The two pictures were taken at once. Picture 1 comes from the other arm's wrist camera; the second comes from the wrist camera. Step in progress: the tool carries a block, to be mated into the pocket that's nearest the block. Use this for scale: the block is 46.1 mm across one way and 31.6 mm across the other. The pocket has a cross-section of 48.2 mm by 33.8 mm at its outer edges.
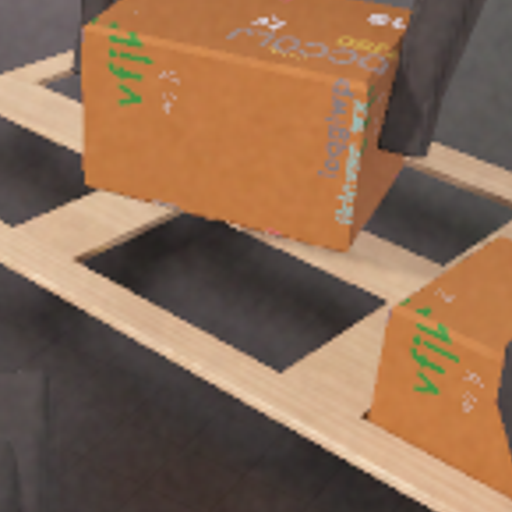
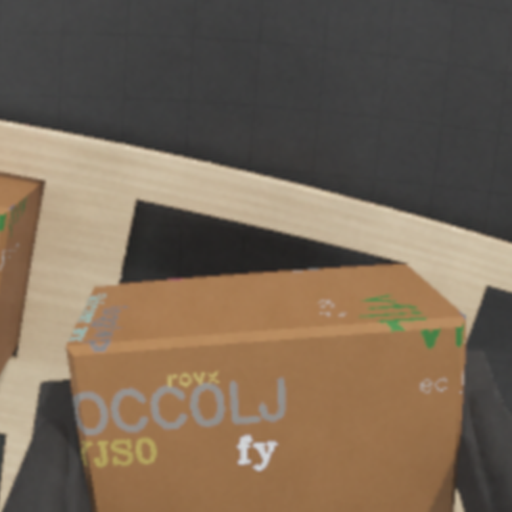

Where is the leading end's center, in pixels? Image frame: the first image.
(247, 179)
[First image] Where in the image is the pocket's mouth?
(232, 277)
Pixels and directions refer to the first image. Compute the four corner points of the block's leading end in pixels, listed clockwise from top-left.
(91, 187), (166, 116), (396, 170), (342, 253)
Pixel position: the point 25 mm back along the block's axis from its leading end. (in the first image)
(257, 38)
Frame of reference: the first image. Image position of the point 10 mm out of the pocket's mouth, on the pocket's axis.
(237, 228)
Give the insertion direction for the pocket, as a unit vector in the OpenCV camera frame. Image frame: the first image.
[-0.07, 0.81, 0.58]
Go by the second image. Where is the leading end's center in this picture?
(257, 372)
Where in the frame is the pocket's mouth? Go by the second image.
(251, 321)
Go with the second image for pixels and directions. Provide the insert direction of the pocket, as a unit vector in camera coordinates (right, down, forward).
[-0.02, -0.40, 0.91]
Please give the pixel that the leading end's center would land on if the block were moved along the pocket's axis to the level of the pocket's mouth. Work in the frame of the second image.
(250, 329)
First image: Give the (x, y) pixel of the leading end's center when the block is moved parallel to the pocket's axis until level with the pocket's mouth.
(237, 274)
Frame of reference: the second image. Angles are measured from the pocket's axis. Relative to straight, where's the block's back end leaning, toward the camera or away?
It's leaning toward the camera.
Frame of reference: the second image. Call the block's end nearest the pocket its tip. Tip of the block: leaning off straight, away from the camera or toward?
Away
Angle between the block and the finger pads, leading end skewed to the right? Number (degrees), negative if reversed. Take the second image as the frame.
-1
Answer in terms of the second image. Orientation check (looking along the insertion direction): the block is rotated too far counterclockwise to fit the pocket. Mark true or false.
True
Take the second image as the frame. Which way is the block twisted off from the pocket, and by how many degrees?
Counterclockwise, 18°
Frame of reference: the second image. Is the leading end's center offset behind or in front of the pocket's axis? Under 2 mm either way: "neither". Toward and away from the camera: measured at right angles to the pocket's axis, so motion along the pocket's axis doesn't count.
neither
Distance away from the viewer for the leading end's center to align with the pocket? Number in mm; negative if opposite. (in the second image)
-1.4
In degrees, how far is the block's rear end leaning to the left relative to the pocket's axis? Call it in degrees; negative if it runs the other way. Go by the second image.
-1
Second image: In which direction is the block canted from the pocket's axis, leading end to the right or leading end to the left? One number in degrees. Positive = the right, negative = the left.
-1
